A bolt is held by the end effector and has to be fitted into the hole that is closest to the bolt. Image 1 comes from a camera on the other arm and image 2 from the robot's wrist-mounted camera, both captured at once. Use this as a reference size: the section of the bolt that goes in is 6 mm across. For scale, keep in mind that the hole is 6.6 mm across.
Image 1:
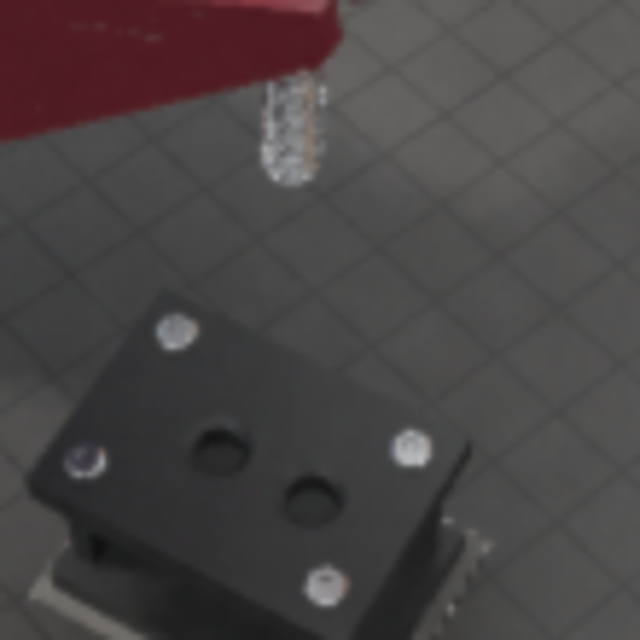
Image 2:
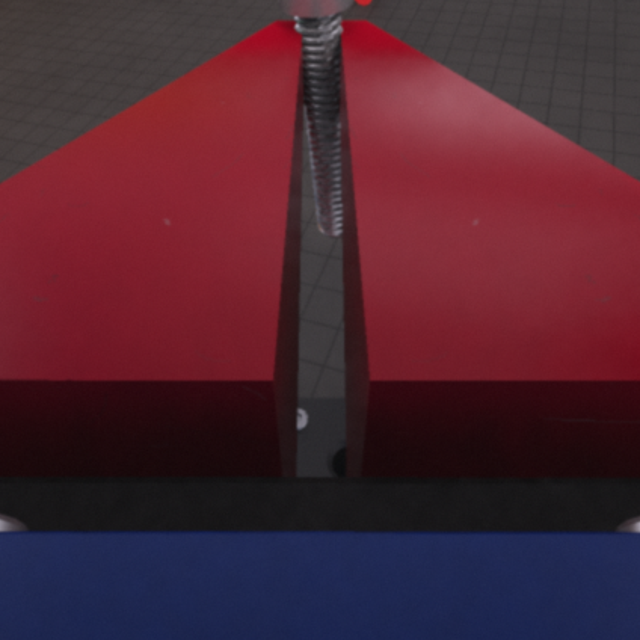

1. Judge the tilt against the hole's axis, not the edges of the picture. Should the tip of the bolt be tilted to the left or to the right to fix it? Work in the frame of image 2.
The tip should be tilted to the left.

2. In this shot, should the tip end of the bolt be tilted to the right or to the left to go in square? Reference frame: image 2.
It should be tilted to the left.

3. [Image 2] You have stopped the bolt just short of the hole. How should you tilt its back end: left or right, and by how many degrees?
Right, 2°

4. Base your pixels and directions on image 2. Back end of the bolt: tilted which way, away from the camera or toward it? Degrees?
Away from the camera, 3°

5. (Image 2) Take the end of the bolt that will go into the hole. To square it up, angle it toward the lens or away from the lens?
Away from the lens
